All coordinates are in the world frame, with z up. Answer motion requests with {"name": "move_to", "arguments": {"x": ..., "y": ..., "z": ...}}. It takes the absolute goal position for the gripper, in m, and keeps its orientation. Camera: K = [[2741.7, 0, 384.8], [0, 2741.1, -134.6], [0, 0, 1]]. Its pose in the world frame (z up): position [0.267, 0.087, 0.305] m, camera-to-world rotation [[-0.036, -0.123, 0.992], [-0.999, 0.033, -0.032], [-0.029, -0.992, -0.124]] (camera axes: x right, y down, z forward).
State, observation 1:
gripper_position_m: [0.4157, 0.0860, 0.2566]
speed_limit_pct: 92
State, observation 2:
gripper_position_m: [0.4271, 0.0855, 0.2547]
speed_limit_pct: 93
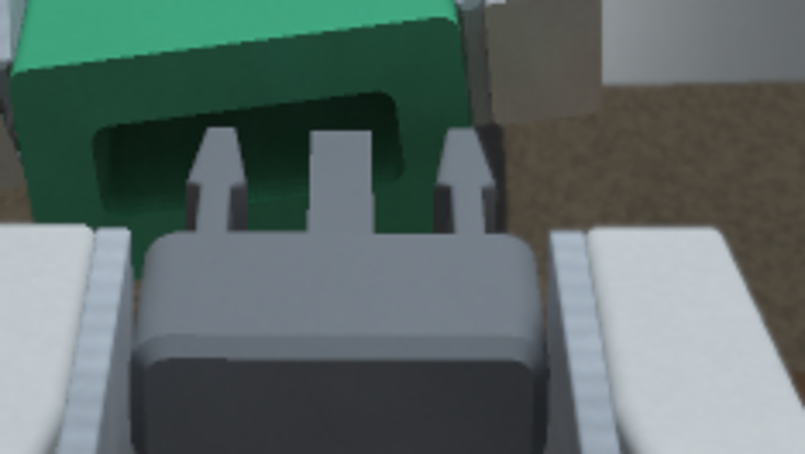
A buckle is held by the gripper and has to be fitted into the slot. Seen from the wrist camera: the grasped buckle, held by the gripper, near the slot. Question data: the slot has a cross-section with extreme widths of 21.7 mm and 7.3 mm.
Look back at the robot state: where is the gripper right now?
[0.4271, 0.0855, 0.2547]

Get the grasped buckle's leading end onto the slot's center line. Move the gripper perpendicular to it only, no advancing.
{"name": "move_to", "arguments": {"x": 0.4273, "y": 0.0920, "z": 0.2540}}

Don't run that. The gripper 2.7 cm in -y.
{"name": "move_to", "arguments": {"x": 0.4271, "y": 0.0585, "z": 0.2547}}
